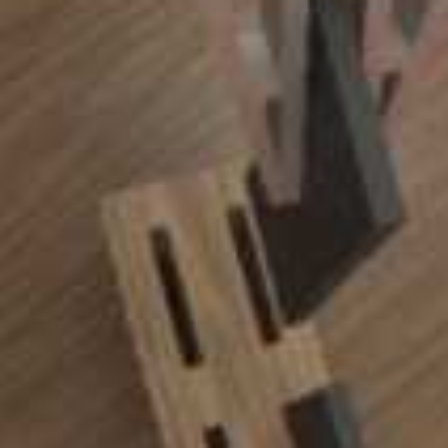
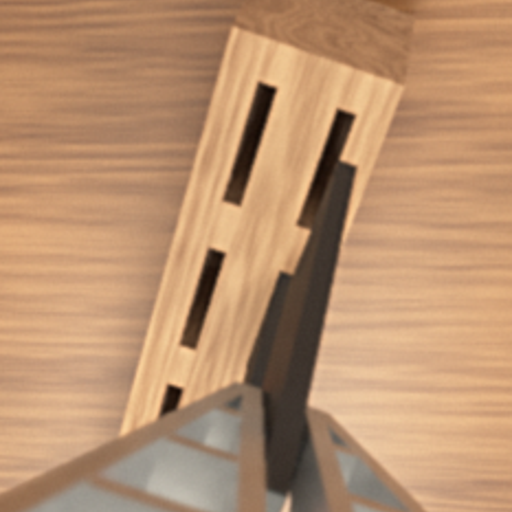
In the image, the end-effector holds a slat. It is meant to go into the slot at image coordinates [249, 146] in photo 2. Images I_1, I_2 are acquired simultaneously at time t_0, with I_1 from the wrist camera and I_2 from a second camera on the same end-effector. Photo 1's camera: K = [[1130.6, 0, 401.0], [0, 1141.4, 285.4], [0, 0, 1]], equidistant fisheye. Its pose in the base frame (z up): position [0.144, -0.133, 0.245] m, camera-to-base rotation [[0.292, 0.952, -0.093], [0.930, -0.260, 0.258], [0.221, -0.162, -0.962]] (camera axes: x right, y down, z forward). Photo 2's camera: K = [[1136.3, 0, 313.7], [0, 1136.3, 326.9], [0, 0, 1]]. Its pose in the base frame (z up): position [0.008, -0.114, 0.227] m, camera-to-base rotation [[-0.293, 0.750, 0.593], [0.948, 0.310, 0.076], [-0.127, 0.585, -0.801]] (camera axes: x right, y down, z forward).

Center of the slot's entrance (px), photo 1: (175, 296)
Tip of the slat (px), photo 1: (273, 252)
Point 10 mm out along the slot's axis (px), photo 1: (176, 287)
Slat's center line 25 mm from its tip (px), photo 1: (291, 220)
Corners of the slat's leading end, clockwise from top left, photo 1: (244, 180), (264, 176), (303, 324), (283, 329)
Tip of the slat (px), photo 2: (323, 224)
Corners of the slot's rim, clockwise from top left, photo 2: (257, 80), (278, 87), (240, 207), (221, 201)
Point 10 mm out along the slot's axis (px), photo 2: (239, 171)
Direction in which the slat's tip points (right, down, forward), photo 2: [0.13, -0.58, 0.80]
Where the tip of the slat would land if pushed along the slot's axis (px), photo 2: (335, 174)
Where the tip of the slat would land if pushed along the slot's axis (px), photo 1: (262, 271)
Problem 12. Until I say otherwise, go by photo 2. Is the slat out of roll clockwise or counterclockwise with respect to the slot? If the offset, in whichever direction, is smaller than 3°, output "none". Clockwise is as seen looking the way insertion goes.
none
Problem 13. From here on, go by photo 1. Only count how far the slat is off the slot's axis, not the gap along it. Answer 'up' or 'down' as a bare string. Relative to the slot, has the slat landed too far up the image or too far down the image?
up
